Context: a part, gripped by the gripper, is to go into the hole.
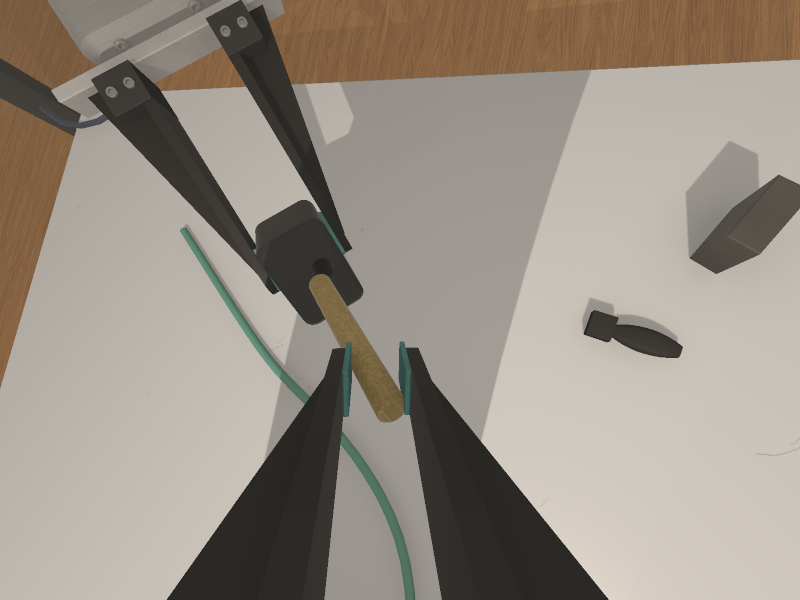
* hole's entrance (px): [323, 269]
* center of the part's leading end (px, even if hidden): [319, 282]
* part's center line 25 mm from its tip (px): [337, 315]
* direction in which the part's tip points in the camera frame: [-0.44, -0.52, 0.73]
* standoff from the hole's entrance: 13.7 mm
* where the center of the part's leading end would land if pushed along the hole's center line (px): [314, 270]
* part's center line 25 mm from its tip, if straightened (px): [329, 311]

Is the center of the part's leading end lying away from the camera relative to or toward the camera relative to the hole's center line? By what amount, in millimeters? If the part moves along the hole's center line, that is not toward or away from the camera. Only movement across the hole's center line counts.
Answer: 0.9 mm toward

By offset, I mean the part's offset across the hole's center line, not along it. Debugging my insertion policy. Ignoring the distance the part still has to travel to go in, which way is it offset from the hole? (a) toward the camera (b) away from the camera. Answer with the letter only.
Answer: a

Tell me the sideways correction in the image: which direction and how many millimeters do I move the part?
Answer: Right, 3.6 mm

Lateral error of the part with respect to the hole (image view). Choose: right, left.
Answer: Left

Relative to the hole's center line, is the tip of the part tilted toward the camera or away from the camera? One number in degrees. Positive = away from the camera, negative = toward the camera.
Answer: -7

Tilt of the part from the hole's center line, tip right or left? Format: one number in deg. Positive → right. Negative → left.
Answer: -5

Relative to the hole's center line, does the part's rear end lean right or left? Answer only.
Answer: right
